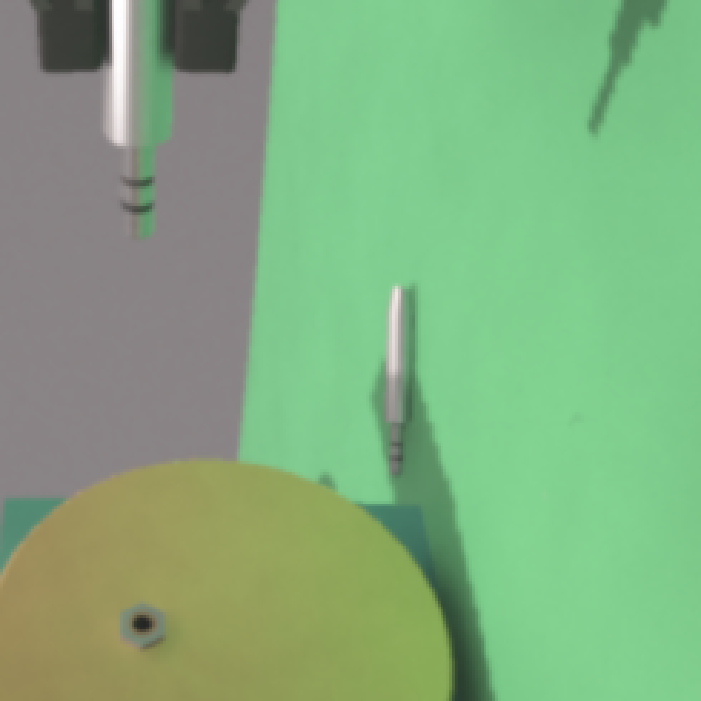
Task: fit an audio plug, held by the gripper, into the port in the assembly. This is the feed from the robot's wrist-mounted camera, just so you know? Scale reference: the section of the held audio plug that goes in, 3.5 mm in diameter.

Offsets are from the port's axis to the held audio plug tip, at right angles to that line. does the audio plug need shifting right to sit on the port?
yes
